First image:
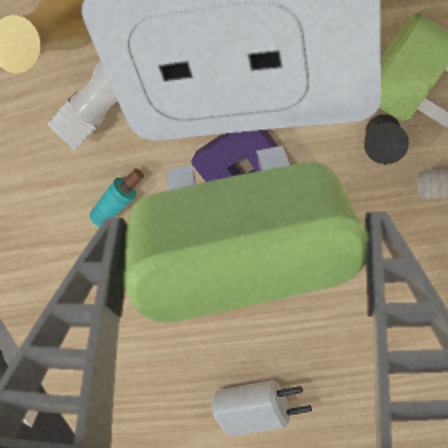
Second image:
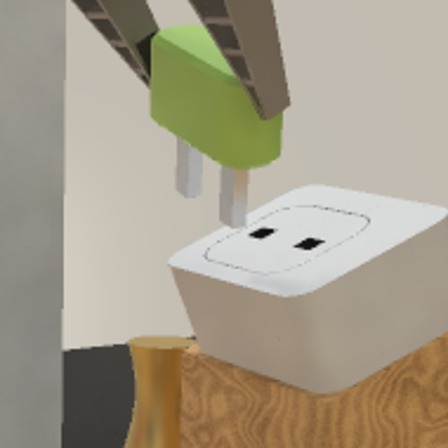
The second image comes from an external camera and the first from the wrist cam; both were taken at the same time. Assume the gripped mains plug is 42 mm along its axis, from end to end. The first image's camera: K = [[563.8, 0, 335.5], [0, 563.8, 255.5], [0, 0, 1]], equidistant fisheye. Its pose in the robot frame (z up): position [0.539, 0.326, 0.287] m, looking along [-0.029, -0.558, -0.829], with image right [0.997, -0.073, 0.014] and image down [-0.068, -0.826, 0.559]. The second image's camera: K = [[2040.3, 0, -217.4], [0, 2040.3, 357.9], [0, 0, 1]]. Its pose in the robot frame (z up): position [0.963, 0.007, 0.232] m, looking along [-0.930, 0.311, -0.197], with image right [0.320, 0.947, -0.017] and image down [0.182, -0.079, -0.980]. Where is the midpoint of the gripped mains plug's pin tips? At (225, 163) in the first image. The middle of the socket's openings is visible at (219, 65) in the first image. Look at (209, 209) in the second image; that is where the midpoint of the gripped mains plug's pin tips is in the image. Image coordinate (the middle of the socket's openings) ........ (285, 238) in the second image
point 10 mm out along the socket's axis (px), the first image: (215, 92)
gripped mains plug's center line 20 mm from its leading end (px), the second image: (213, 135)
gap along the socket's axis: 16.6 mm

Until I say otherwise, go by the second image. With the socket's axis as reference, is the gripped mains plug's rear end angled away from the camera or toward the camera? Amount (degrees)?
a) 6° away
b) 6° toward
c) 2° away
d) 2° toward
b

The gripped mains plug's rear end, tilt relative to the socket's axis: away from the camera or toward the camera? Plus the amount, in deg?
6° toward
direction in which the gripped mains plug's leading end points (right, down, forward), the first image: [-0.26, -0.62, 0.74]

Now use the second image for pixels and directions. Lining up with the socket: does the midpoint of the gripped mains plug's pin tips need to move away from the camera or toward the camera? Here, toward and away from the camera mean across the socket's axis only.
away

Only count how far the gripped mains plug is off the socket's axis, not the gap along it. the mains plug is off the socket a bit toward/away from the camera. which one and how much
toward, 7.1 mm
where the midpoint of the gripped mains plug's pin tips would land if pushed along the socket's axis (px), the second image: (230, 267)
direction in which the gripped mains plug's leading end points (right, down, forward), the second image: [0.05, 0.89, 0.45]
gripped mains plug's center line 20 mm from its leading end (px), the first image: (235, 209)
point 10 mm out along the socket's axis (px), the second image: (273, 203)

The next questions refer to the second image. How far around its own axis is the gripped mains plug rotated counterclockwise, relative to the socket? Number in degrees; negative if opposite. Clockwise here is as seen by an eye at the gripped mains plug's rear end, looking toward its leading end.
-3

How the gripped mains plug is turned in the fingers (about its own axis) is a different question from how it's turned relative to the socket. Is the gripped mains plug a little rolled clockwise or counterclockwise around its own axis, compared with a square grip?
counterclockwise

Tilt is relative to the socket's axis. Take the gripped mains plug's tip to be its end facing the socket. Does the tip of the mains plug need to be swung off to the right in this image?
Yes.
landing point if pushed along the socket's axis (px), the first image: (231, 116)

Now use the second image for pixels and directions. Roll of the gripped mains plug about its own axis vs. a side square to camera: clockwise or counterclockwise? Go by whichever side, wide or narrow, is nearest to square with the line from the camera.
counterclockwise
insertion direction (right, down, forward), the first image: [-0.04, -0.84, 0.55]

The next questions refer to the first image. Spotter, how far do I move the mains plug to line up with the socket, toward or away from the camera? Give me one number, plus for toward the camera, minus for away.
+16.2 mm

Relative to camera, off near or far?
Far
